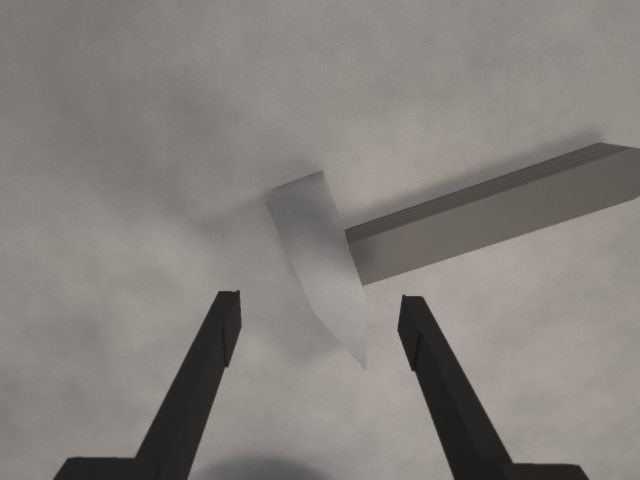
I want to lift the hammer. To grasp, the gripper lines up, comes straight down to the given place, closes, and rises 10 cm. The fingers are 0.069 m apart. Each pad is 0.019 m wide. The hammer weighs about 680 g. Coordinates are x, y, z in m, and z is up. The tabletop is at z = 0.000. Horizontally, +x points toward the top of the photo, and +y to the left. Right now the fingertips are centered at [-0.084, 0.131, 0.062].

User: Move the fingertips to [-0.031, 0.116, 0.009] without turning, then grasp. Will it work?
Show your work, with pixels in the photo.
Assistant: Open fingertips: [282, 162] and [415, 167]
Their height above the table: 0.009 m
Way in: clear.
The fingers overlap it by 0.021 m from their tips.
They meet a corner or a slope.
That's too steep for friction to hold.
Answer: No.

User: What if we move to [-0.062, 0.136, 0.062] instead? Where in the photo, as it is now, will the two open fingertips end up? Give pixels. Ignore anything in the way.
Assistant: [223, 261] and [392, 266]

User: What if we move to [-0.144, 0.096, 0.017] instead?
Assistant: [320, 349] and [430, 351]
